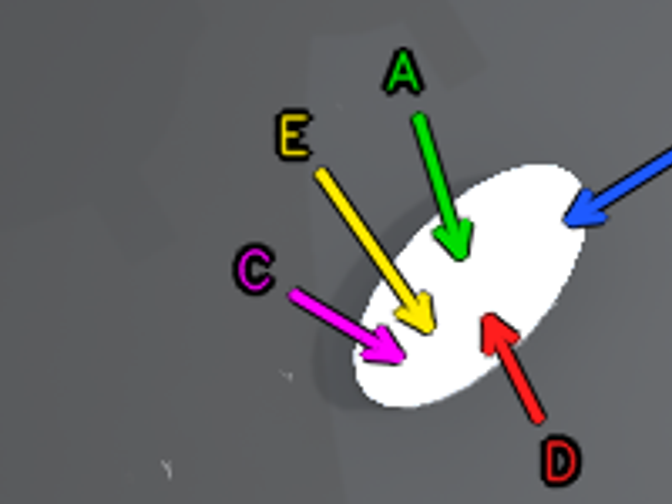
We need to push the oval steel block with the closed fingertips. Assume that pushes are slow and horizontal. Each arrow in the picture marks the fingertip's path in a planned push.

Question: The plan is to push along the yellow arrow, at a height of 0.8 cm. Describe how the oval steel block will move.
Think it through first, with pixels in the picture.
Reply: The push goes from [321, 173] to [427, 327].
In the picture, it goes mostly down.
The center of mass is at [472, 288].
The push's line passes left of the center of mass.
Pushing down, left of the center of mass, turns it counterclockwise.
Answer: It slides, and turns counterclockwise by about 35° (seen from above).
